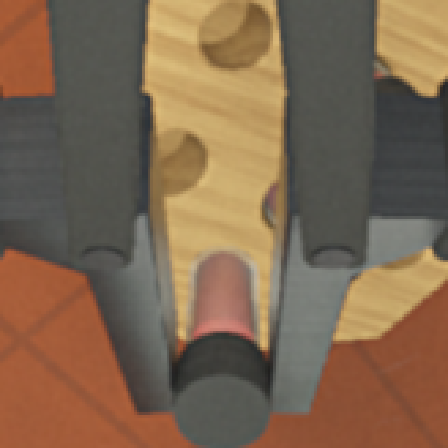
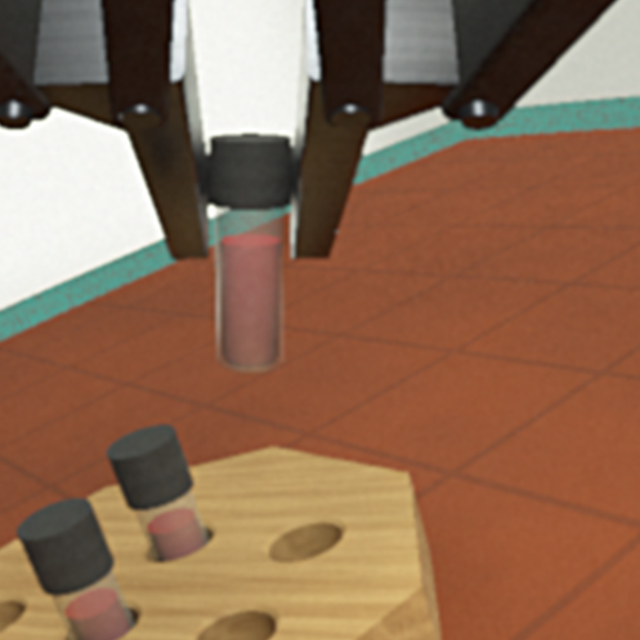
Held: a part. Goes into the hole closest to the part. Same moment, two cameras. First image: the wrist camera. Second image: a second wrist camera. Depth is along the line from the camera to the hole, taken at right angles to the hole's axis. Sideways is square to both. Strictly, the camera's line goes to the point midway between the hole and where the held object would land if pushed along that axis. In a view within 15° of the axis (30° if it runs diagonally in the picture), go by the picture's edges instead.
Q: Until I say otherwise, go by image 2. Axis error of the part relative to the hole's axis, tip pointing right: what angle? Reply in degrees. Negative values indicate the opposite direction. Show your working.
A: Tip at (250, 363)
30 mm back along its center line: (250, 196)
If it were straight, that would be at (198, 204)
The difference has a component of 51.1 px right
At about 5.9 px/mm, that's 51.1 / 5.9 = 8.7 mm
Its back end leans asin(8.7 / 30) = 17° that way, so its tip points left
Answer: -17
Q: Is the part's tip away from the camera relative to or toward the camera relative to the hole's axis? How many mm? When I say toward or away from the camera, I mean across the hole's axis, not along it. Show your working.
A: Image 2: tip at (250, 363), hole at (304, 539)
Image 1: tip at (223, 271), hole at (173, 165)
Let g be the gap along the axis, d the offset away from image 2's camera, and s the offset to the right in image 2
s ≈ 0.6 mm
In image 2 it looks 32.5 mm out along the axis: 0.89 g + 0.46 d = 32.5
In image 1 it looks 20.4 mm out along the axis: 0.49 g + 0.82 d - 0.29 s = 20.4
Solving: g = 34.1 mm, d = 4.7 mm
Answer: 4.7 mm away
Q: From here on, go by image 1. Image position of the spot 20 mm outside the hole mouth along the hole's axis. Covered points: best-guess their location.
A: (201, 211)
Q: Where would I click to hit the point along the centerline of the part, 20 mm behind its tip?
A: (222, 336)
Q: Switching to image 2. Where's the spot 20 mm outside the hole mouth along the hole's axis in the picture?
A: (273, 444)
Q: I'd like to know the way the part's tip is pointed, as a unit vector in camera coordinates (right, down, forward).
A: [0.00, 0.94, 0.35]
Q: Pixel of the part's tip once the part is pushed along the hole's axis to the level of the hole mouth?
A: (304, 527)
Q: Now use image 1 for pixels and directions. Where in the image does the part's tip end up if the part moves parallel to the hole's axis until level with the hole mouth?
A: (173, 185)
